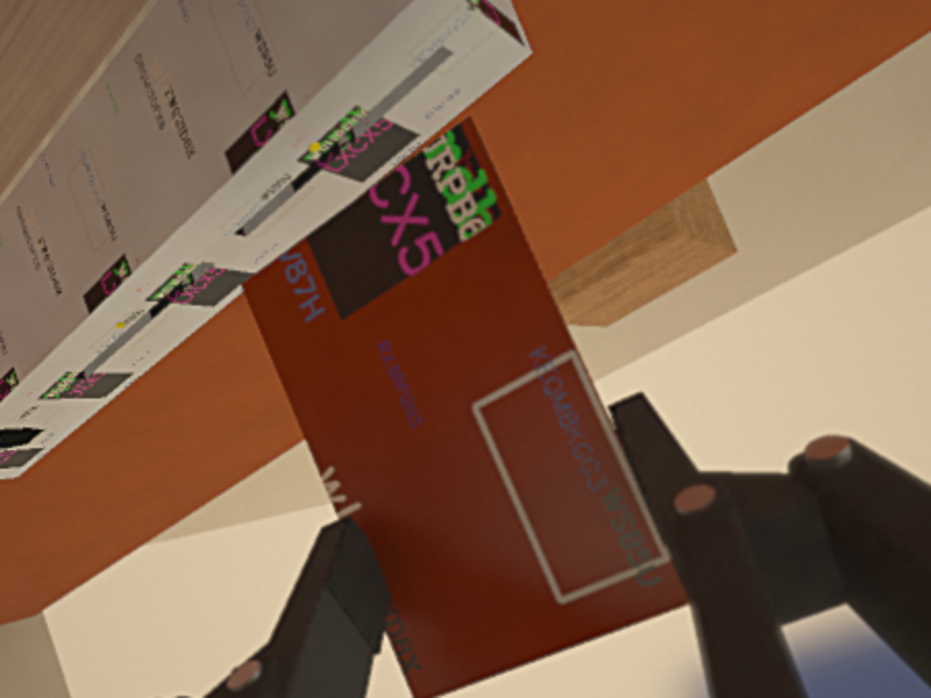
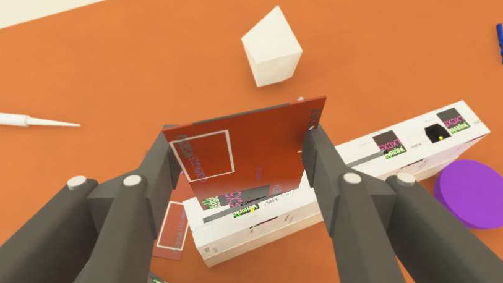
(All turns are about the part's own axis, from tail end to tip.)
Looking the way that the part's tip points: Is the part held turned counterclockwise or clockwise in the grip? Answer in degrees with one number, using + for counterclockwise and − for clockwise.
12.1

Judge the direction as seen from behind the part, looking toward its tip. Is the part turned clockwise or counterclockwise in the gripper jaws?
Counterclockwise

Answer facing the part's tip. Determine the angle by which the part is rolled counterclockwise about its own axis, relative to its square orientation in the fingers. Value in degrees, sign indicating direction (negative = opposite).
-12.1
